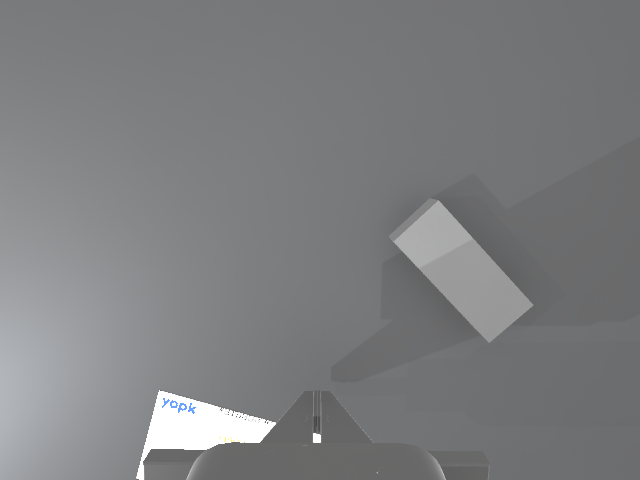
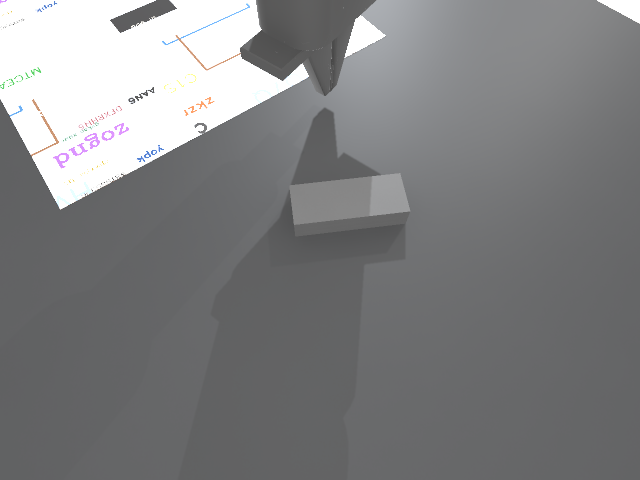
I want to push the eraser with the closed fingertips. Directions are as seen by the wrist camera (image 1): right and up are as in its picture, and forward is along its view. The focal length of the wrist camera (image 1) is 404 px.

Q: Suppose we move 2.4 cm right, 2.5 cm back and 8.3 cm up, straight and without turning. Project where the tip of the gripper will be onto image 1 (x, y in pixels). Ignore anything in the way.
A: (390, 177)

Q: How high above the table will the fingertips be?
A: 1.9 cm

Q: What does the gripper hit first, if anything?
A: Nothing
